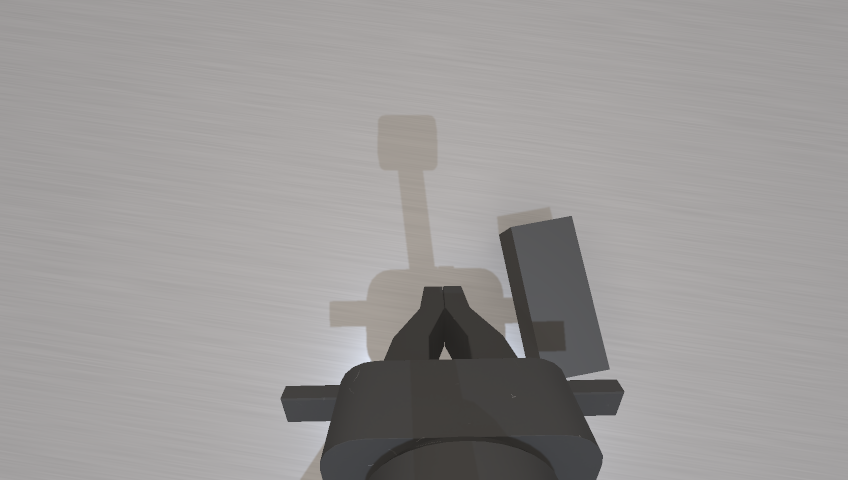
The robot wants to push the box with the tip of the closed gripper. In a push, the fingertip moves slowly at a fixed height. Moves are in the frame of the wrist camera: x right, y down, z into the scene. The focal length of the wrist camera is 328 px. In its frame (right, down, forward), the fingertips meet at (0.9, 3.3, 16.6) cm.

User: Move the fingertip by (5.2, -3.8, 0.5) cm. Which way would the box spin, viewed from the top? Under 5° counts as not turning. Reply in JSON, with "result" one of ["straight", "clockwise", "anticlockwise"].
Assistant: {"result": "clockwise"}

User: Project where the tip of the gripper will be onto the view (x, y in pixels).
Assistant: (541, 230)

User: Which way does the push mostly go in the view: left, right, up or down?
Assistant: right
